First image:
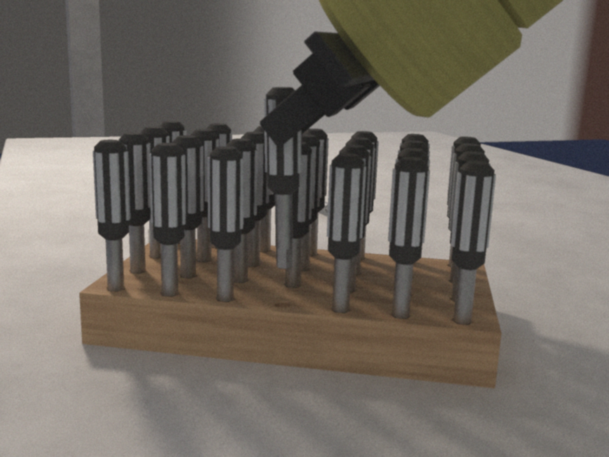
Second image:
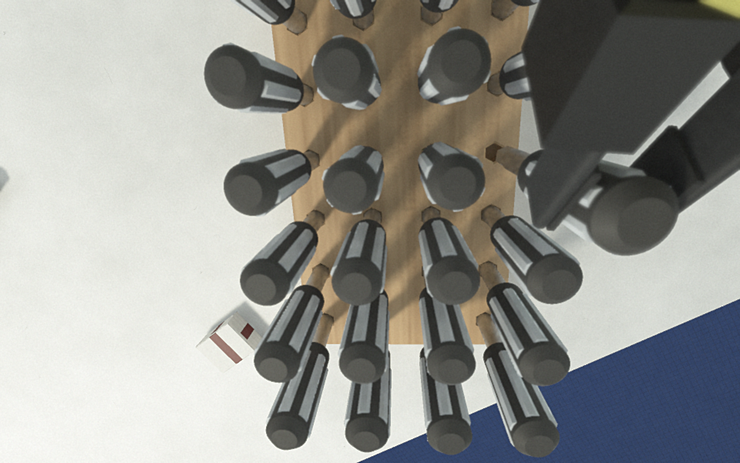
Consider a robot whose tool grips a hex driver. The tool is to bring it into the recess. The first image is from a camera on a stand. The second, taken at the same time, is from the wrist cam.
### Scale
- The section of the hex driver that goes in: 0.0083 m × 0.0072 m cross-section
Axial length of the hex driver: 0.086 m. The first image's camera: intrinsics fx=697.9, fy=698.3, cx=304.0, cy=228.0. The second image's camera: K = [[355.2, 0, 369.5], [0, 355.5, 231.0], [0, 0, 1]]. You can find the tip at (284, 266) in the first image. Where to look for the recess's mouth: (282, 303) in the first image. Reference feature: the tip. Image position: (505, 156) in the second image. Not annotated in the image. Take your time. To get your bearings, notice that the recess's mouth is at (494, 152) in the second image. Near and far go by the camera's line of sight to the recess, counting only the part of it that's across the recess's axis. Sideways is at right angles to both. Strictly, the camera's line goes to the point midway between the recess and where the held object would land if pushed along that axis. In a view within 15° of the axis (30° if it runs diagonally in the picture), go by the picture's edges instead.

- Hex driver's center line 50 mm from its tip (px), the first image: (283, 165)
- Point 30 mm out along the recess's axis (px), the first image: (283, 245)
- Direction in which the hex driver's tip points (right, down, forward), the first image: [0.00, 0.97, 0.26]
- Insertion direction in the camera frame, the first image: [-0.03, 0.96, 0.26]
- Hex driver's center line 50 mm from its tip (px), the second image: (558, 181)
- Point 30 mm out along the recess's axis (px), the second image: (515, 160)
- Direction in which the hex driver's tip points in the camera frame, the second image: [0.07, -0.34, 0.94]
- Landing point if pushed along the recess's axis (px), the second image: (493, 151)
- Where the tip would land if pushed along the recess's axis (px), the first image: (283, 303)
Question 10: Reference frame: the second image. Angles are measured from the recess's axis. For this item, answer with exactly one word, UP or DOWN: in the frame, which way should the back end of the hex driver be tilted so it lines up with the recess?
UP
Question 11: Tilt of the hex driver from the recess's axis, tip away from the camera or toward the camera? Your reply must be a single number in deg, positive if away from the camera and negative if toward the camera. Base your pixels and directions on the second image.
-1
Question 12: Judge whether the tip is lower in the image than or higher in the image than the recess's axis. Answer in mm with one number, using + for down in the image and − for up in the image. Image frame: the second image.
0
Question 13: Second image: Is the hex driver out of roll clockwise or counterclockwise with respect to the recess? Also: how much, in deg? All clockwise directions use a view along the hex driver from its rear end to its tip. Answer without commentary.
Clockwise, 6 degrees
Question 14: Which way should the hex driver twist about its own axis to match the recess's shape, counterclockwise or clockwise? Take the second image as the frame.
Counterclockwise
